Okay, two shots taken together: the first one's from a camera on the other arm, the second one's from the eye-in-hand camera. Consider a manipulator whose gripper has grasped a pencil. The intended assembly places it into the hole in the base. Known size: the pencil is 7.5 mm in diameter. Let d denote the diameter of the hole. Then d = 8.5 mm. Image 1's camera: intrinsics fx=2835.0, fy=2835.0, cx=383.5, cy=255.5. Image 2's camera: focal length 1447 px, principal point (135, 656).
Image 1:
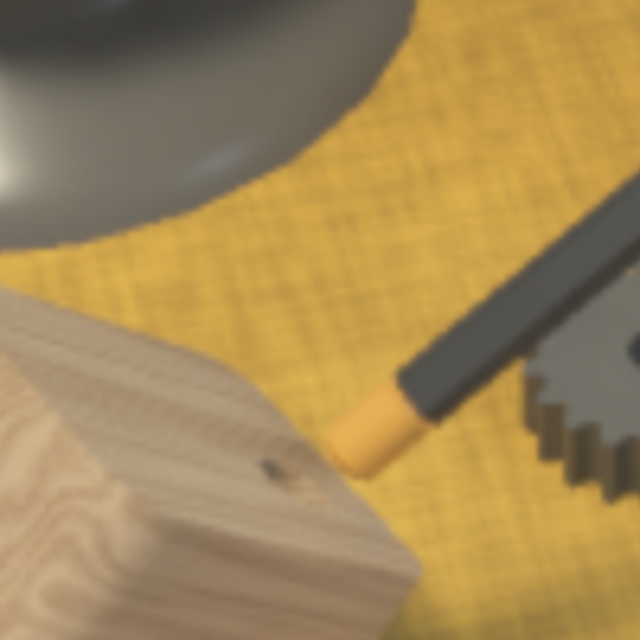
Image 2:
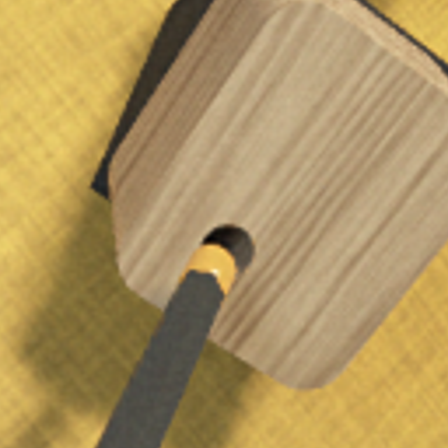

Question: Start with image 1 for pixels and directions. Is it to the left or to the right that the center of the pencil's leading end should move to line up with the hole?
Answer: Left
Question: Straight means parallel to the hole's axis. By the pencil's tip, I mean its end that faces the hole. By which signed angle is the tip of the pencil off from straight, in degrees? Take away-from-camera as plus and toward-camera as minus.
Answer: +2°
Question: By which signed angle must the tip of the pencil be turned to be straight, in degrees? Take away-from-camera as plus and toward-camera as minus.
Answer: -2°
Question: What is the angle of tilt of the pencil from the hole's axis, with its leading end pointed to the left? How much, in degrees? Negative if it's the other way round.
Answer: 15
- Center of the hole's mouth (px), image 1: (294, 483)
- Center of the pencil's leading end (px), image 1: (342, 460)
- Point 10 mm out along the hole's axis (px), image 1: (346, 410)
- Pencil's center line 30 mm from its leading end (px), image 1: (554, 285)
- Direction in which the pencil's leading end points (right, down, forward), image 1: [-0.75, 0.63, 0.22]
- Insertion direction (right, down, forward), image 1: [-0.56, 0.81, 0.19]
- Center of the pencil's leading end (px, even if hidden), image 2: (212, 266)
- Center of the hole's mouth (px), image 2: (226, 252)
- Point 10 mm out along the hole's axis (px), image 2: (233, 276)
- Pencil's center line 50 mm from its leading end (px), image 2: (145, 408)
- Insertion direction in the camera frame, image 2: [-0.05, -0.59, 0.81]
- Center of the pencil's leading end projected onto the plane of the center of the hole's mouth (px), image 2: (209, 254)
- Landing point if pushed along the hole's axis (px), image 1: (315, 498)
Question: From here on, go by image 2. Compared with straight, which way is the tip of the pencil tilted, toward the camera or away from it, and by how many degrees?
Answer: Away from the camera, 5°
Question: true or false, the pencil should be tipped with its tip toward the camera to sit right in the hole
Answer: true
